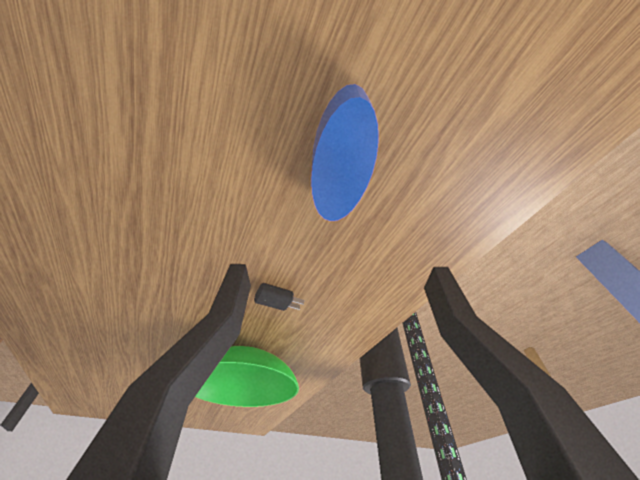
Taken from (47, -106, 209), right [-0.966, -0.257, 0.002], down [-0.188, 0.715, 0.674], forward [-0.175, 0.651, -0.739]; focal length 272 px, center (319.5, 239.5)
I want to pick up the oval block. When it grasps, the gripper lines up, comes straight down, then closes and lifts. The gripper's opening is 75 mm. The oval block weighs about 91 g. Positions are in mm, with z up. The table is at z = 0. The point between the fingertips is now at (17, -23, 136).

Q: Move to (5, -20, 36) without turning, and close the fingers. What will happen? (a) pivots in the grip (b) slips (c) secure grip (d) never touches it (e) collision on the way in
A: d

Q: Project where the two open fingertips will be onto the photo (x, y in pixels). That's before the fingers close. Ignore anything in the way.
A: (292, 171) and (399, 173)

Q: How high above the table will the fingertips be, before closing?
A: 36 mm

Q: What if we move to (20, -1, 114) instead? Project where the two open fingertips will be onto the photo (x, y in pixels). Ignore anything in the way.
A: (246, 268) and (388, 270)

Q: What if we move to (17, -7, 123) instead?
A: (250, 276) and (402, 278)

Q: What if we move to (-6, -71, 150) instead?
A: (335, 220) and (601, 225)

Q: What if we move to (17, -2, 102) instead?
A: (256, 253) and (390, 255)
